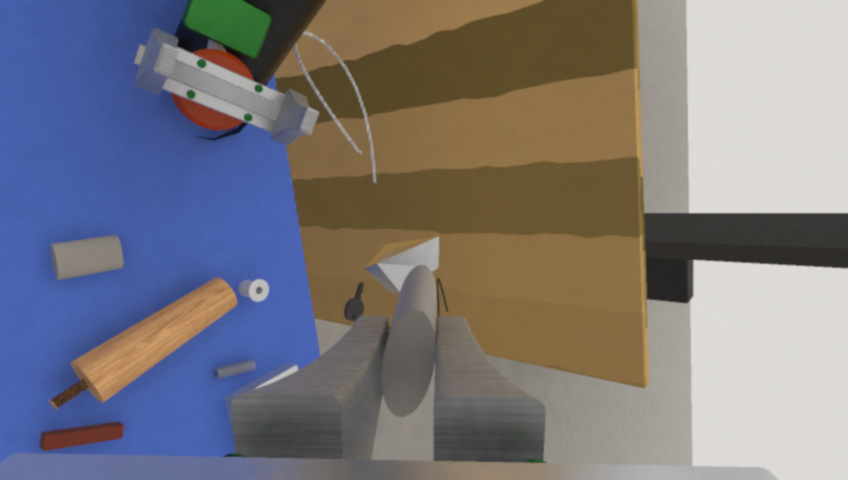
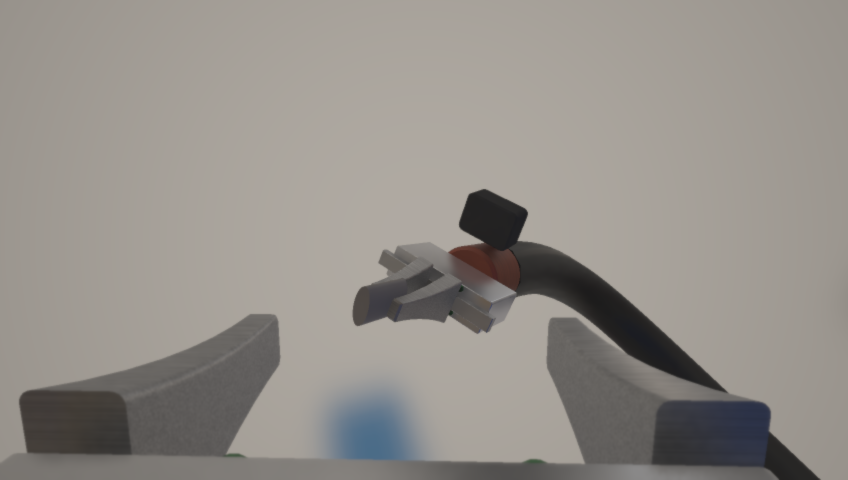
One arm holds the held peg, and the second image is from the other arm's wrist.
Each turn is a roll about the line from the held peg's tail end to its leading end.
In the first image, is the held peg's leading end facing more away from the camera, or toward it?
Away
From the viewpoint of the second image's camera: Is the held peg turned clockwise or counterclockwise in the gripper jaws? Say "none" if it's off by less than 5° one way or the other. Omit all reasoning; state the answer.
Counterclockwise
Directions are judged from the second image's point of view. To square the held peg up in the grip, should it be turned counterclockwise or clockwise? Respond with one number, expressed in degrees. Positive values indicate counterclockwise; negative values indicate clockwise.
-9
